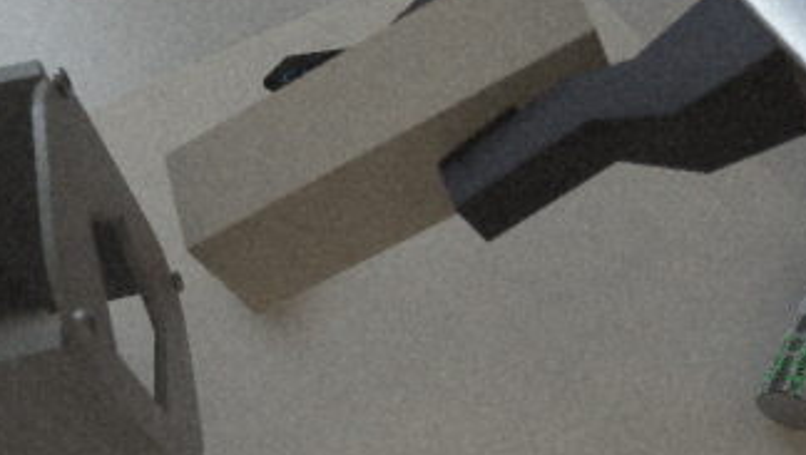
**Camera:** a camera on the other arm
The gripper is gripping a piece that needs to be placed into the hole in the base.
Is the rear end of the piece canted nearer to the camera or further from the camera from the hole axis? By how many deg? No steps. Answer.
17.4° nearer

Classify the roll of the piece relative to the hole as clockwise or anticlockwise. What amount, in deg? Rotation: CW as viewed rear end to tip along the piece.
13.2° clockwise

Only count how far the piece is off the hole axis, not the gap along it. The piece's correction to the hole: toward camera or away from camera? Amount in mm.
Toward camera, 17.6 mm.

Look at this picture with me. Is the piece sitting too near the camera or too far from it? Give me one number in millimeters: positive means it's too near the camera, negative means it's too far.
-17.6 mm

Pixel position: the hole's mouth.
(134, 305)

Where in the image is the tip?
(221, 232)

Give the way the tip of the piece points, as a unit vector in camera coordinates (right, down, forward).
[-0.88, 0.39, 0.26]

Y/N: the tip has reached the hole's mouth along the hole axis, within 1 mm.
no

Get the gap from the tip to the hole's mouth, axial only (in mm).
14.0

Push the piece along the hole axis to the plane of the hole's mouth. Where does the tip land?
(143, 250)

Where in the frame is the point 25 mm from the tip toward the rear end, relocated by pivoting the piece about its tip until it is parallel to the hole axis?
(358, 201)
